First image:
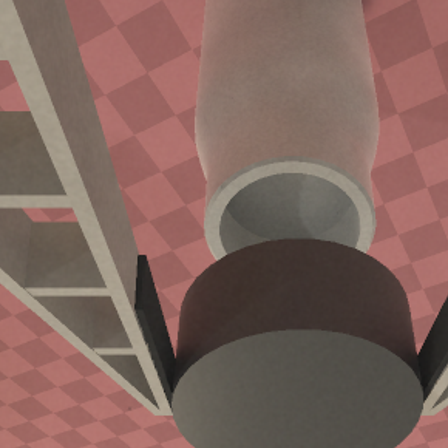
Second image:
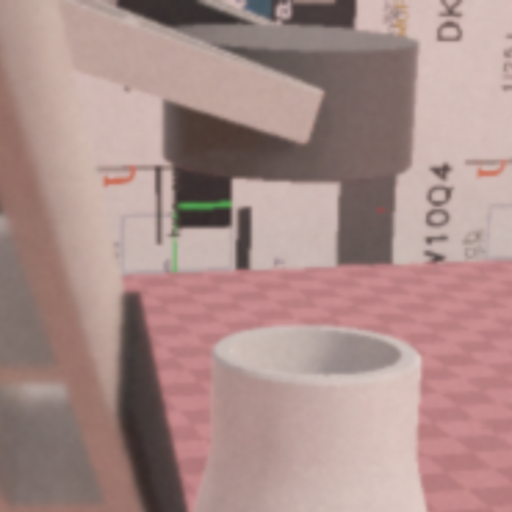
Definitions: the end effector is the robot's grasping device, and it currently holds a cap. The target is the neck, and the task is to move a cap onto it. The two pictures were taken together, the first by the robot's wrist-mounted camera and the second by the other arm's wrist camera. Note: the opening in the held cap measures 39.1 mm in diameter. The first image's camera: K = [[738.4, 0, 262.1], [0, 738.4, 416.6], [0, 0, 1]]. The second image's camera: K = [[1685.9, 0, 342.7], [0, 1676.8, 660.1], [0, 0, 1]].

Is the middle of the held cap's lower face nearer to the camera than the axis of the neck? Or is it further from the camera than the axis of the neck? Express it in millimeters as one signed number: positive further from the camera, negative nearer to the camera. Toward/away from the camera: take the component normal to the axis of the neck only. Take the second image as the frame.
0.7
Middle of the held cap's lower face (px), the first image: (294, 325)
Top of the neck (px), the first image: (289, 232)
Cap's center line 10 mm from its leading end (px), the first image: (295, 367)
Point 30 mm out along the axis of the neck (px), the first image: (293, 336)
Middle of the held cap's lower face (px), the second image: (287, 160)
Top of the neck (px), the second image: (316, 351)
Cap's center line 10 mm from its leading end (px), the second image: (289, 99)
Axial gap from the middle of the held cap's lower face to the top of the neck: 32.5 mm
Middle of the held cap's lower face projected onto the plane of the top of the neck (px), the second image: (282, 348)
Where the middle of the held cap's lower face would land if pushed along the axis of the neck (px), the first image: (290, 209)
